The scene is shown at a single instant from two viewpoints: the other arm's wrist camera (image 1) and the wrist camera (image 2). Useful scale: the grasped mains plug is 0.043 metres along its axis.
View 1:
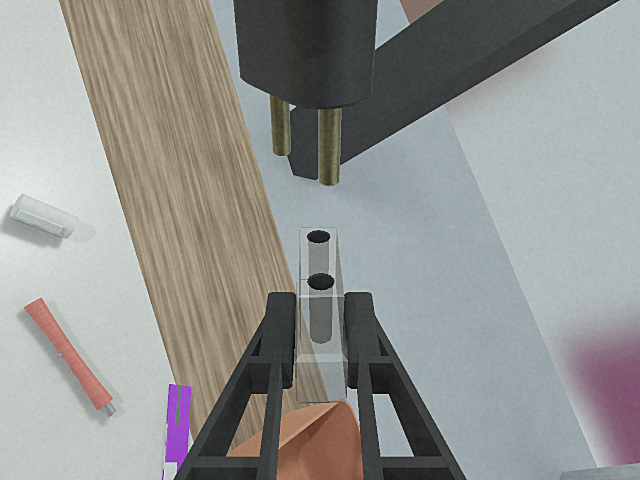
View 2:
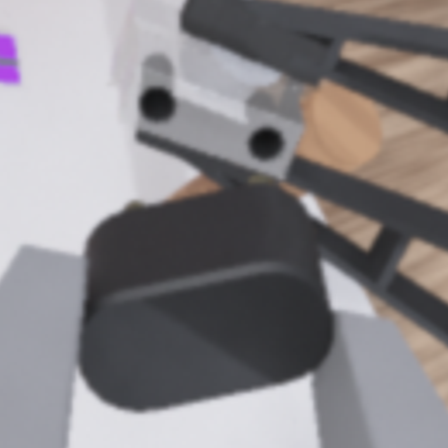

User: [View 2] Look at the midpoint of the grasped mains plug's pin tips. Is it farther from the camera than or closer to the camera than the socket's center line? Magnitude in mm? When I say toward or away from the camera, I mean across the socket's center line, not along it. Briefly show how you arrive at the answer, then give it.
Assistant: View 2: tip at (198, 199), socket at (212, 124)
View 1: tip at (304, 167), socket at (319, 257)
Let g be the gap along the axis, d the offset away from view 2's camera, and s the offset to the right in view 2
s ≈ -3.0 mm
In view 2 it looks 10.8 mm out along the axis: 0.36 g + 0.93 d + 0.02 s = 10.8
In view 1 it looks 20.2 mm out along the axis: 0.81 g - 0.25 d - 0.53 s = 20.2
Solving: g = 23.7 mm, d = 2.5 mm
So: Farther, 2.5 mm

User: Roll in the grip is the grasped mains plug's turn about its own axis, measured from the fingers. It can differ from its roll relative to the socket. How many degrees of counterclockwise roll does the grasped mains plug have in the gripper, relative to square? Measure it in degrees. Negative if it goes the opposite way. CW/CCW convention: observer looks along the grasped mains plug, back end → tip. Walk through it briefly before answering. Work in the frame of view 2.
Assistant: Across its tip, its midline runs from (122, 214) to (274, 183)
Square in the fingers, that would run from (121, 181) to (273, 215)
So it's rolled about 26° counterclockwise
So: 26

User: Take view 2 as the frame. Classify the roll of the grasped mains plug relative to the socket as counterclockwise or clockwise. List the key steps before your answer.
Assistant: Across its tip, its midline runs from (122, 214) to (274, 183)
Matched to the socket, that would run from (123, 173) to (270, 223)
So it's rolled about 33° counterclockwise
So: Counterclockwise

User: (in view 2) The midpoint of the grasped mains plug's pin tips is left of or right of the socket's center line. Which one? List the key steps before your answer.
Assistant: Tip at (198, 199), socket at (212, 124)
Gap along the axis ≈ 23.7 mm
Pushed straight in, it lands at (195, 139)
Its miss has a component of 18.2 px left
Scale that way ≈ 6.11 px/mm
Offset = 18.2 / 6.11 = 3.0 mm
So: Left

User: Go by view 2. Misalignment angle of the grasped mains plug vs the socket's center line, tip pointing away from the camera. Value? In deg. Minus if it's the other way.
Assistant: 0
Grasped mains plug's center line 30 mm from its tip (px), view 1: (301, 19)
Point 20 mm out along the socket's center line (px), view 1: (319, 185)
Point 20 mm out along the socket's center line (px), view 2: (216, 173)
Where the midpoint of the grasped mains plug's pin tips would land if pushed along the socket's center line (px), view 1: (305, 253)
